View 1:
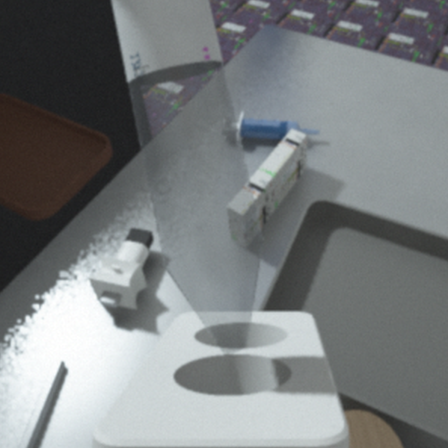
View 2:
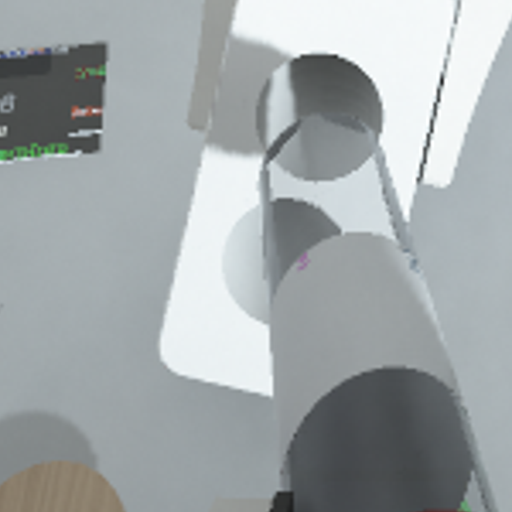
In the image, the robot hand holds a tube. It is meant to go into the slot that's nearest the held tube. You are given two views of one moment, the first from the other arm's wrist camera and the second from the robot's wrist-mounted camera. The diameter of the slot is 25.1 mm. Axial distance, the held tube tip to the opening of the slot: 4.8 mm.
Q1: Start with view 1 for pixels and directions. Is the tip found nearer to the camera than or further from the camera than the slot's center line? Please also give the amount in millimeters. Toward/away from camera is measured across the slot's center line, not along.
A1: 0.1 mm further
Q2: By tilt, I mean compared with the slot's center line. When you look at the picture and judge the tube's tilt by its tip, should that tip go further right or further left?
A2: The tip should go further left.
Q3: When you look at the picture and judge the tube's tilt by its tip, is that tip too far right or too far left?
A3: The tip is too far right.
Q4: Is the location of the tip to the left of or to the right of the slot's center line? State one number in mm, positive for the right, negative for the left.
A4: 0.3
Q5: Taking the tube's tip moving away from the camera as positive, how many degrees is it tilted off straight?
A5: 5°
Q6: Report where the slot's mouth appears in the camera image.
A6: (232, 372)
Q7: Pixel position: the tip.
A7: (235, 347)
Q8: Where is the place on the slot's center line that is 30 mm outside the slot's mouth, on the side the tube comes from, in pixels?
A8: (235, 224)
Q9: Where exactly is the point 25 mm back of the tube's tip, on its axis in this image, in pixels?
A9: (209, 229)
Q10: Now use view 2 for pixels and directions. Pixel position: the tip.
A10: (313, 129)
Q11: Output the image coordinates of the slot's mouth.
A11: (319, 117)
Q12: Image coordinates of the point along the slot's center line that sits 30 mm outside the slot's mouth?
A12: (289, 200)
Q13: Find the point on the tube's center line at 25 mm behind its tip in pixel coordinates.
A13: (325, 191)
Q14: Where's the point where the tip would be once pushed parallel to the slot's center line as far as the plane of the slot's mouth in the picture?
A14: (317, 117)
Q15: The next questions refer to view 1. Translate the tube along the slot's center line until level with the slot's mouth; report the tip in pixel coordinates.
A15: (234, 372)
